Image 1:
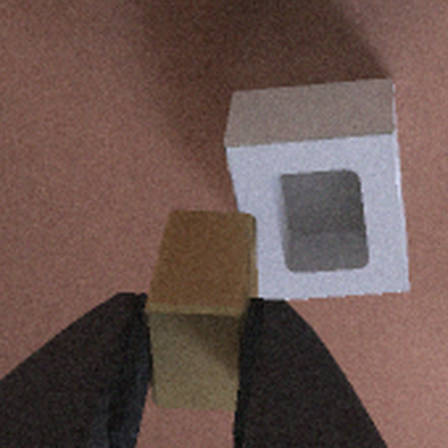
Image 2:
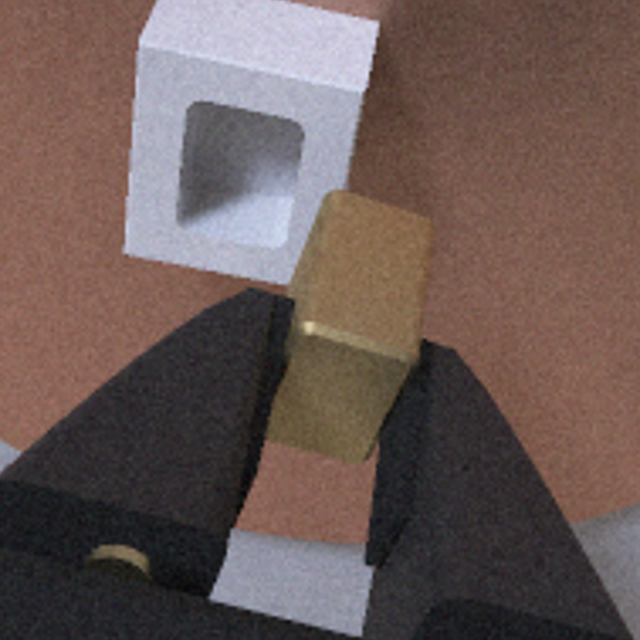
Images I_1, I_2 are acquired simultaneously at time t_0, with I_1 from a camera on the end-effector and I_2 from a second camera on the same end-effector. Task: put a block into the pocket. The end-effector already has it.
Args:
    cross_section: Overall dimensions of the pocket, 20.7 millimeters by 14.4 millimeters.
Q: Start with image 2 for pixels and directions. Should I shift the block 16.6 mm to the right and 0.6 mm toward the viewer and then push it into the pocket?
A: Not yet. That move goes the wrong way. Tilt the block's tail end 2.3° toward the viewer, pivoting on its leading end. Roll it 8.5° anticlockwise, as seen from its tail end. Shift the block 16.6 mm to the left and 0.6 mm toward the viewer. Then slide it straight in.

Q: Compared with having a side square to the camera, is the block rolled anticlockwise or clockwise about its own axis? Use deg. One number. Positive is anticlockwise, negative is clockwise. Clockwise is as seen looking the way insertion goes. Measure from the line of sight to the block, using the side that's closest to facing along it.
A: -9.9

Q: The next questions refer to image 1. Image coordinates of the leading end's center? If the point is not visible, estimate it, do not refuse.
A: (214, 260)

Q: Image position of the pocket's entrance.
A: (321, 223)

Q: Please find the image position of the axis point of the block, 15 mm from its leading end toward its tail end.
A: (203, 322)

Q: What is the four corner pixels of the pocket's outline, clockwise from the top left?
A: (268, 175), (358, 168), (370, 268), (287, 274)

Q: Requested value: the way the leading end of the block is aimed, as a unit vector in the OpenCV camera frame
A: [0.01, -0.61, 0.79]

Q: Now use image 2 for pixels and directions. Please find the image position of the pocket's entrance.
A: (238, 177)

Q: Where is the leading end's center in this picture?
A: (359, 257)

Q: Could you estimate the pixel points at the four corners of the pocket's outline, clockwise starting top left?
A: (187, 97), (307, 122), (285, 251), (174, 229)

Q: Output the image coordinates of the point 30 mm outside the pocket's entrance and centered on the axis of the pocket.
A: (188, 340)

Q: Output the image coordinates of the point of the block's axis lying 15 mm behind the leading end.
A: (343, 344)

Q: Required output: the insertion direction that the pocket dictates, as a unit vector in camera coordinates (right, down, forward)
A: [0.02, -0.64, 0.77]

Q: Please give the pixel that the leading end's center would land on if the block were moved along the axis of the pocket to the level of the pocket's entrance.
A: (367, 212)

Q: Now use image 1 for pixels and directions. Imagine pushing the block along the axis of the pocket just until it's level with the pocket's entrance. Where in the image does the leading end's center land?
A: (220, 224)

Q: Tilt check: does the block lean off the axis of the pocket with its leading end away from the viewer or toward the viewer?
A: Away
